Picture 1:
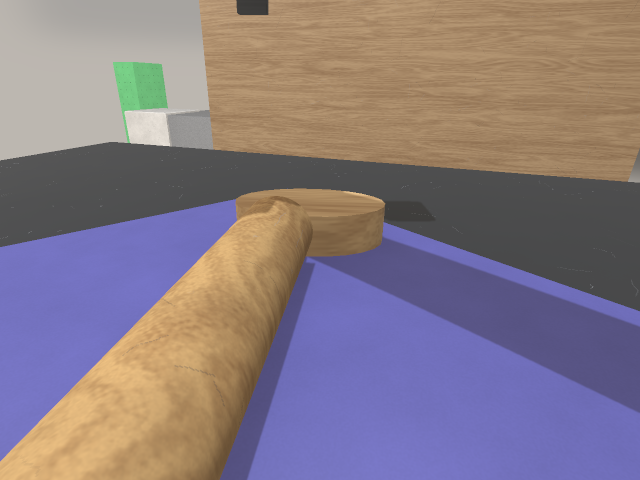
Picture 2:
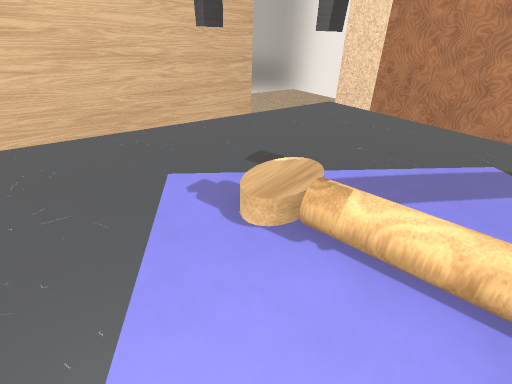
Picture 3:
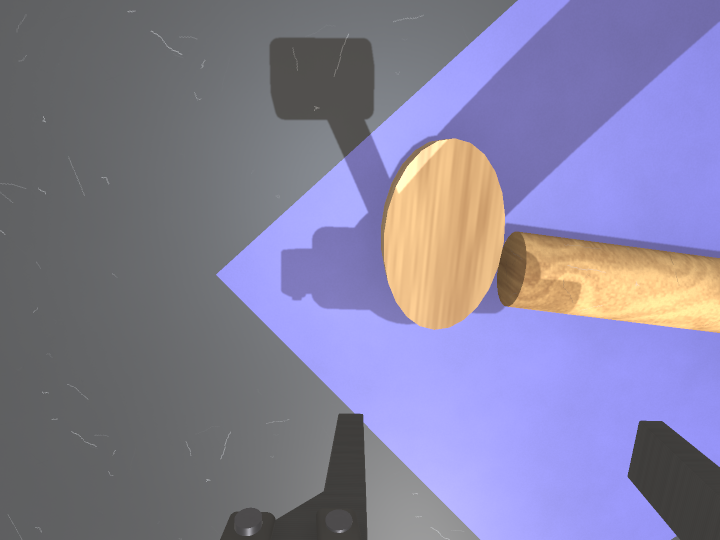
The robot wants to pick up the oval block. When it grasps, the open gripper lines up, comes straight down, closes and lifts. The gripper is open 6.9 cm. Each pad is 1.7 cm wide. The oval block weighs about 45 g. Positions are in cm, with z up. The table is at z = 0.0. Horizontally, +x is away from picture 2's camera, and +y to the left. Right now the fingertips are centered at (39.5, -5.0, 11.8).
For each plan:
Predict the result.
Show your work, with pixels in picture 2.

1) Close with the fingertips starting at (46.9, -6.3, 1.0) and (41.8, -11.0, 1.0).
Open fingertips: (270, 164) and (333, 192)
Their height above the table: 1.0 cm
Way in: clear.
The fingers overlap it by 1.2 cm from their tips.
Width at the pads: 4.6 cm
Once gripped, the pads press on it about 20° from head-on.
Weight: about 45 g
Center of mass: (283, 187), 2.6 cm horizontally from the middle of where it's gripped
The pads can hold that.
Answer: It's held firmly, and lifts cleanly.
